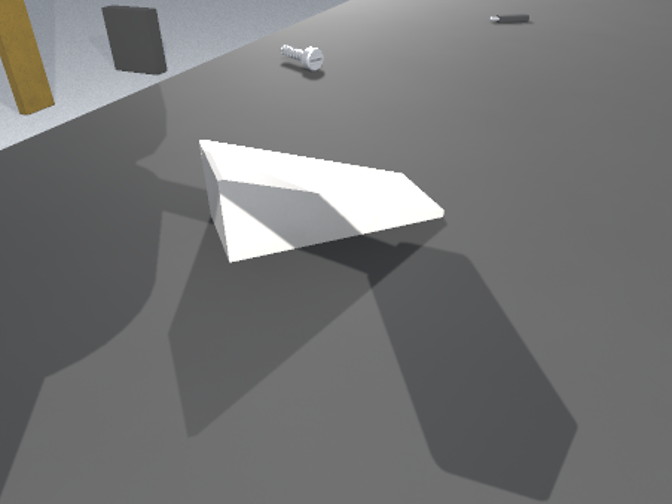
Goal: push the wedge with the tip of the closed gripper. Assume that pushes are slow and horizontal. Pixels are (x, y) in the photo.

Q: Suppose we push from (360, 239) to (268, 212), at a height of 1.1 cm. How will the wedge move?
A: It slides, and turns clockwise by about 20° (seen from above).
